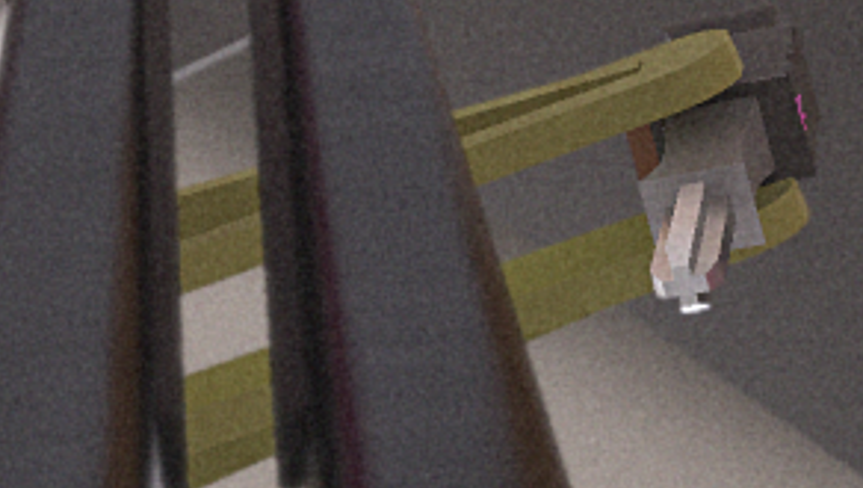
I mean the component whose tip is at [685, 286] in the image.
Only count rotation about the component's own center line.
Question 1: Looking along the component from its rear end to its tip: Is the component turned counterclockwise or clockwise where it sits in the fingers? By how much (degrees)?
9° counterclockwise

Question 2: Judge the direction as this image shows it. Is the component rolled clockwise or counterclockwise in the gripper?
Clockwise
